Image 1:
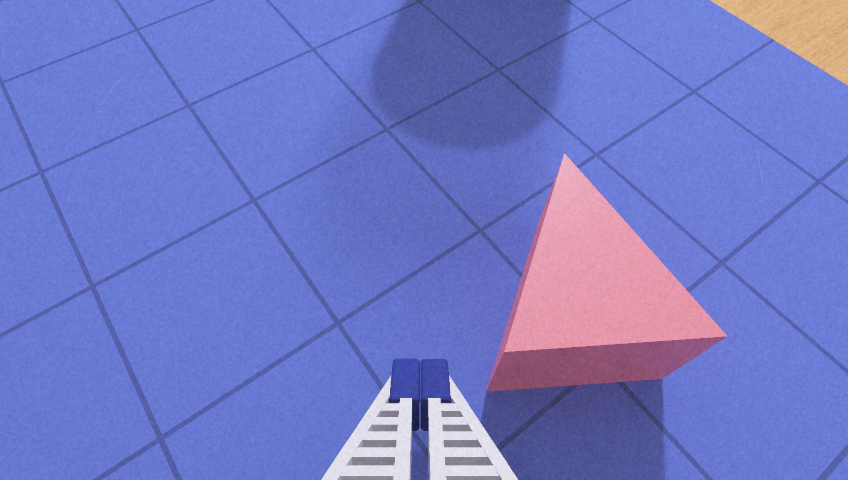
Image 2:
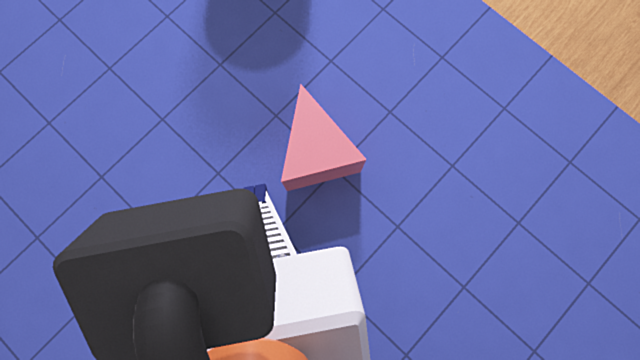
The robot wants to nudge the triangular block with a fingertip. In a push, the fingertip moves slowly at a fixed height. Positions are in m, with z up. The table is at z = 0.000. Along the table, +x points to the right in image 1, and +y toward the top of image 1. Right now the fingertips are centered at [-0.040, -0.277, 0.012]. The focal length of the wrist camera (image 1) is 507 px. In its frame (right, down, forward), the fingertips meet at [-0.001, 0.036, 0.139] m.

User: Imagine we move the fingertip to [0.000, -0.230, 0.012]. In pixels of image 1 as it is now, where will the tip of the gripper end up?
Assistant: [545, 225]

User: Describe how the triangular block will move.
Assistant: It slides, and turns clockwise by about 30° (seen from above).

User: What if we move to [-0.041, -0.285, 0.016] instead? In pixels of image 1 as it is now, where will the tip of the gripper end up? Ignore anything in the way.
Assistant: [417, 400]

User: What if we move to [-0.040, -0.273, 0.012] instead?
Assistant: [420, 357]
